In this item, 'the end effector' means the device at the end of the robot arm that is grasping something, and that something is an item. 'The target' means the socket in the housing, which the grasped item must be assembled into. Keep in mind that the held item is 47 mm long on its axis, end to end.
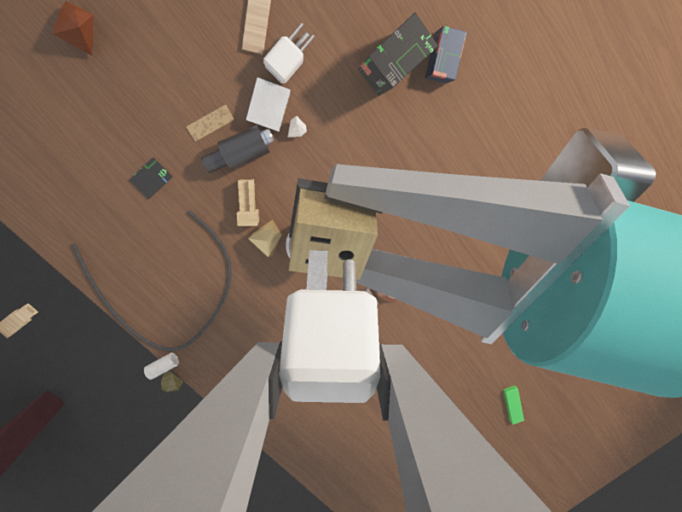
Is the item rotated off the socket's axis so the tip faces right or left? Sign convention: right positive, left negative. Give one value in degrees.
1

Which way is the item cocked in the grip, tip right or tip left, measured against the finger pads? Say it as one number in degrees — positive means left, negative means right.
0

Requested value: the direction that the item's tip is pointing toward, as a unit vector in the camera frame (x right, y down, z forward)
[0.01, -0.80, 0.60]

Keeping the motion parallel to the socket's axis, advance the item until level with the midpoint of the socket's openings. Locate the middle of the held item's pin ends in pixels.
[333, 247]

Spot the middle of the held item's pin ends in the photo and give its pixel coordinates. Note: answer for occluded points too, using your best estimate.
[333, 262]

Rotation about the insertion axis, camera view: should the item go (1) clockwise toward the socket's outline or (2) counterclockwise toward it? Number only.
1

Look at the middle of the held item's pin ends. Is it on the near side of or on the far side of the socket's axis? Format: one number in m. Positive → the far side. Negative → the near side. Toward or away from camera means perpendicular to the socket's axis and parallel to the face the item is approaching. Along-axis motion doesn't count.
-0.003

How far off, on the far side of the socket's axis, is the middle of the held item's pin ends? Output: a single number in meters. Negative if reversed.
-0.003

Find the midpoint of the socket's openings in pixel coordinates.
[331, 253]

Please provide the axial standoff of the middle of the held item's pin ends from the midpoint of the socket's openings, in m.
0.007 m

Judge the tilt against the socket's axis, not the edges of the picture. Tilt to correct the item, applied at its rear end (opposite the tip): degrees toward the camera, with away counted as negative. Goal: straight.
5°

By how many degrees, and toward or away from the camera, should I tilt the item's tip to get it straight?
5 degrees, away from the camera.

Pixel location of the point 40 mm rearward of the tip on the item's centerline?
[329, 370]

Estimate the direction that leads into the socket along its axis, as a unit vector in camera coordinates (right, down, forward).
[-0.01, -0.75, 0.66]

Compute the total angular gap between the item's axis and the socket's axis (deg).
5°
